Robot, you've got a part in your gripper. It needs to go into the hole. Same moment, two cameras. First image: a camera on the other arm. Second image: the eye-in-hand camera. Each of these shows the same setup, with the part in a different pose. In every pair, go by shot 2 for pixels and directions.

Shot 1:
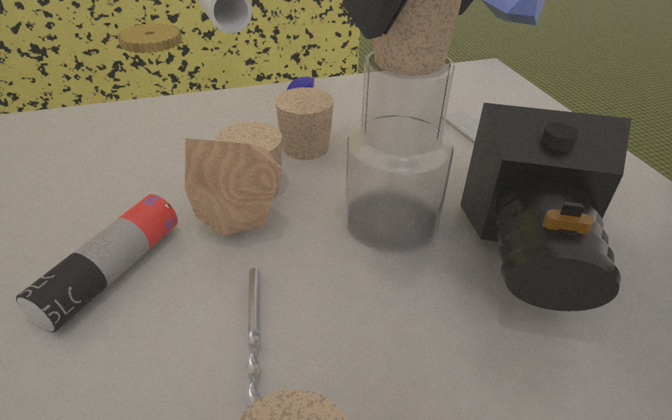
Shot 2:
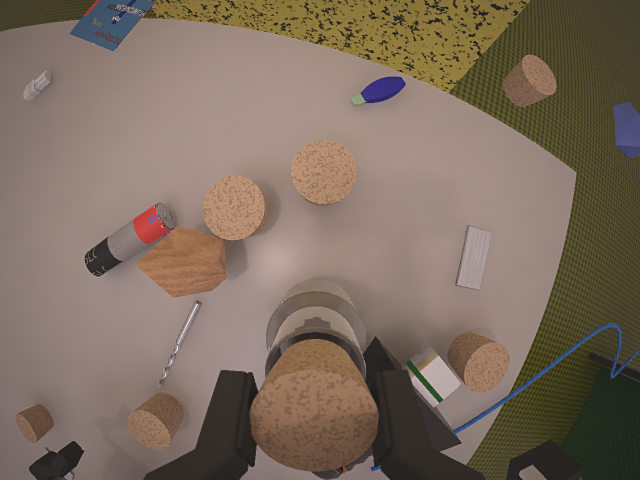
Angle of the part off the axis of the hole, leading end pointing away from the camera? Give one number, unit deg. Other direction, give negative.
0

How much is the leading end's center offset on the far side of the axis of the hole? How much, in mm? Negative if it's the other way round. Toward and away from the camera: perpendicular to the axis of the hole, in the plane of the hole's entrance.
0.0

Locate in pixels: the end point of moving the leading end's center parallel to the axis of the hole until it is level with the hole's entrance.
[315, 375]

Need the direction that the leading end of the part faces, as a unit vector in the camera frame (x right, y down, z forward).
[0.01, -0.02, 1.00]

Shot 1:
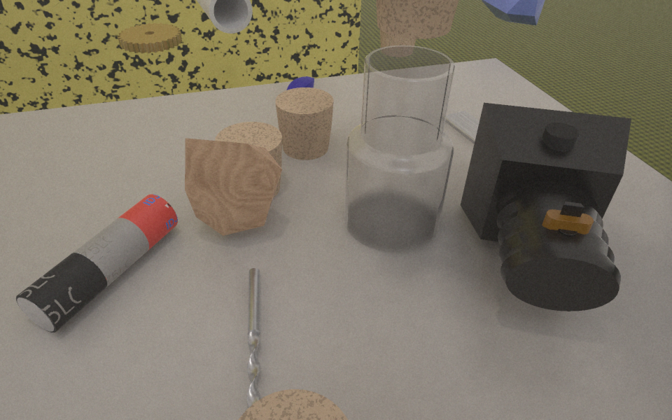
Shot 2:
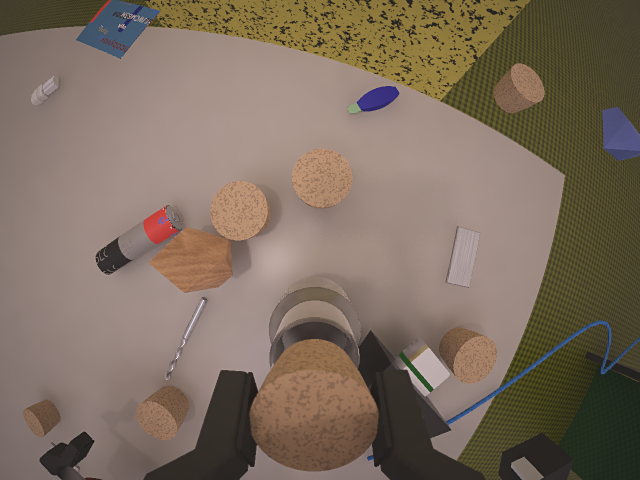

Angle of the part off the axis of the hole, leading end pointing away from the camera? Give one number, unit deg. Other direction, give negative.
0

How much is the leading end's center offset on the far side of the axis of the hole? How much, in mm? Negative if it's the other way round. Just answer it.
0.0

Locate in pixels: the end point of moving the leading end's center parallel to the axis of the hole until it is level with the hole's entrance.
[314, 360]

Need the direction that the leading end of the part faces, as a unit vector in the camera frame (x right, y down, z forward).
[0.00, -0.01, 1.00]

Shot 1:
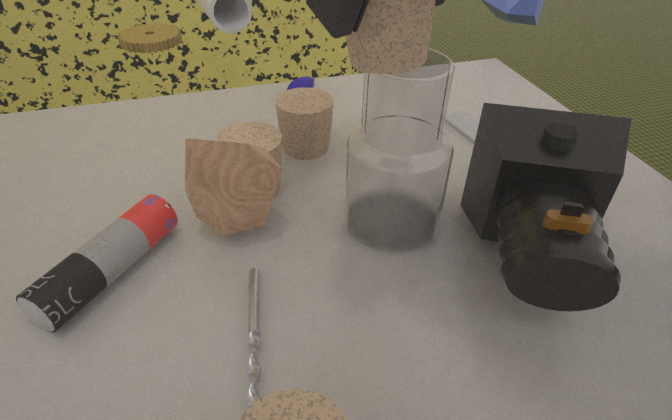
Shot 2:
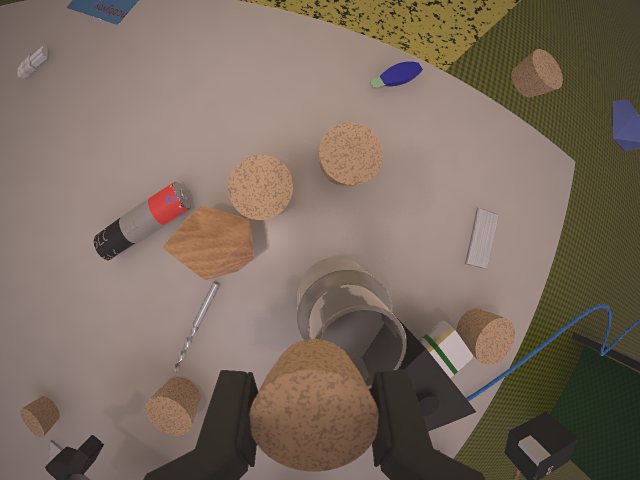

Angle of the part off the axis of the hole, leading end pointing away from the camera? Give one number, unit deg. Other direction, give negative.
5

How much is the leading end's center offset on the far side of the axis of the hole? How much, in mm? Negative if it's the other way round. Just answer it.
1.1

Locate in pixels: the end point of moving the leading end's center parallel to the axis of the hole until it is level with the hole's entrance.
[313, 366]

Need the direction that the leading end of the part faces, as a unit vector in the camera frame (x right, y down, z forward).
[0.00, -0.01, 1.00]

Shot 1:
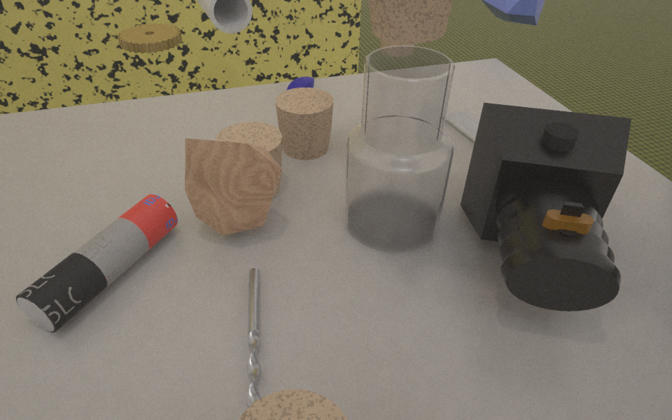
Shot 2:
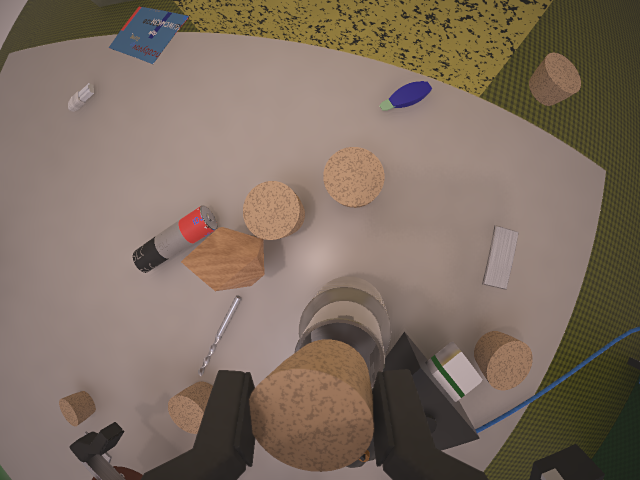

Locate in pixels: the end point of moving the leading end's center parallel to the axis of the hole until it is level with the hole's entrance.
[332, 361]

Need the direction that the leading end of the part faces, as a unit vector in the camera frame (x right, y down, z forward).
[0.21, -0.01, 0.98]

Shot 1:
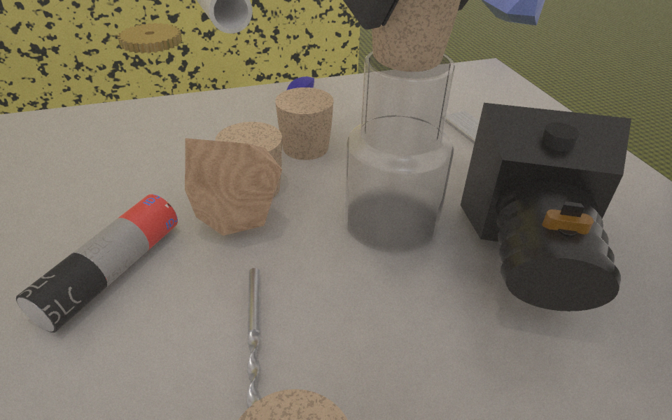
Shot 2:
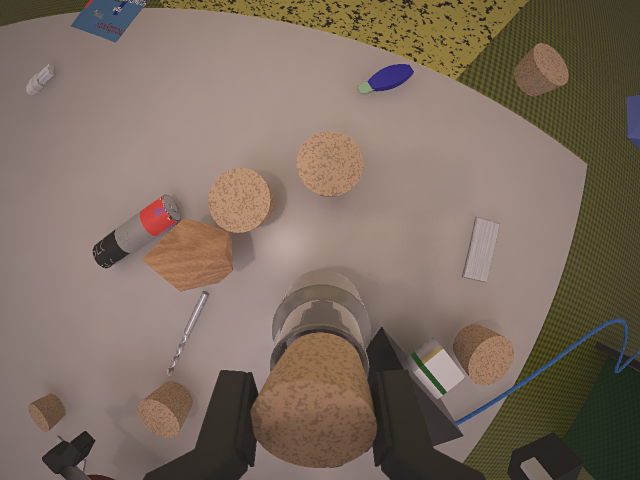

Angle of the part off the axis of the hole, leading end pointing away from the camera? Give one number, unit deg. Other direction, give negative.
-6

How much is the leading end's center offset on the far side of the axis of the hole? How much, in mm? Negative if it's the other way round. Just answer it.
-2.2

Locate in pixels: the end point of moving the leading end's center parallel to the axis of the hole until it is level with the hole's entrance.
[321, 364]

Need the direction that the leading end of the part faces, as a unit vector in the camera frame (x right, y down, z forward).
[0.10, -0.17, 0.98]
